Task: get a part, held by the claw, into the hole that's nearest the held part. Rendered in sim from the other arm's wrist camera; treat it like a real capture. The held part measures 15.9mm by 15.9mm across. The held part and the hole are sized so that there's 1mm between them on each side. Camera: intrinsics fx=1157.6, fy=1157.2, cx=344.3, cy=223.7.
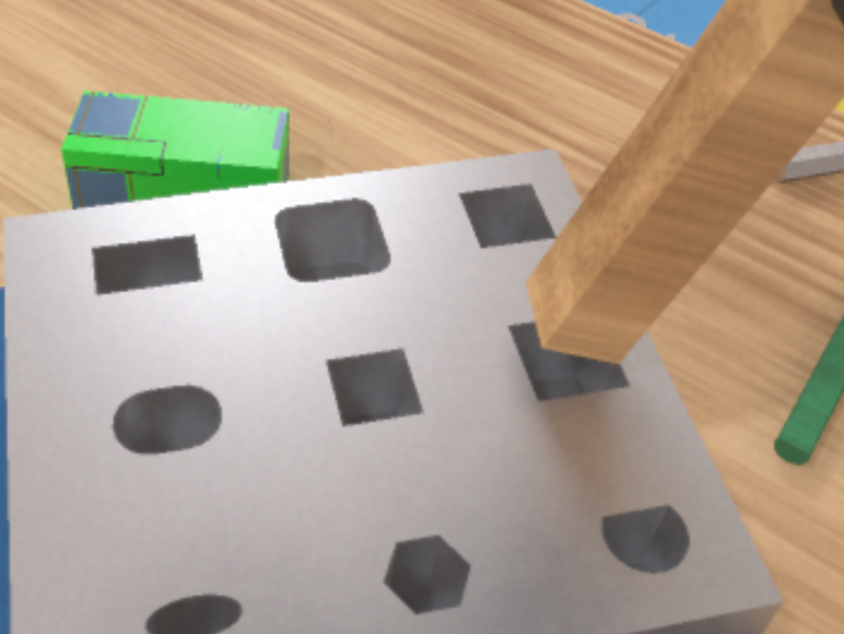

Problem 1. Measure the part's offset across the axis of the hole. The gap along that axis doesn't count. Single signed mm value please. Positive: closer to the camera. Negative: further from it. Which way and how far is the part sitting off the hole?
-2.3
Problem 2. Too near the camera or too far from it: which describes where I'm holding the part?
Too far from it.
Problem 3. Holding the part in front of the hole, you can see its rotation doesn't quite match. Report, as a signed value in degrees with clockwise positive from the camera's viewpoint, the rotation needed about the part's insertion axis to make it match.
-8.2 degrees
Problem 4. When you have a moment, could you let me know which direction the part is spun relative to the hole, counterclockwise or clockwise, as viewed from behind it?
Clockwise
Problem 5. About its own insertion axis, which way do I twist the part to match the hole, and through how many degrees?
Counterclockwise, through 8.2 degrees.
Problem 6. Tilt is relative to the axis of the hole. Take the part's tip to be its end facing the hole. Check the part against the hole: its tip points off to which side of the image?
Left
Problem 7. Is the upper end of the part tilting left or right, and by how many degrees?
Right, 17.3 degrees
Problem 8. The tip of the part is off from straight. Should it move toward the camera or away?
away
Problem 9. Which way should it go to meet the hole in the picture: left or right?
Right
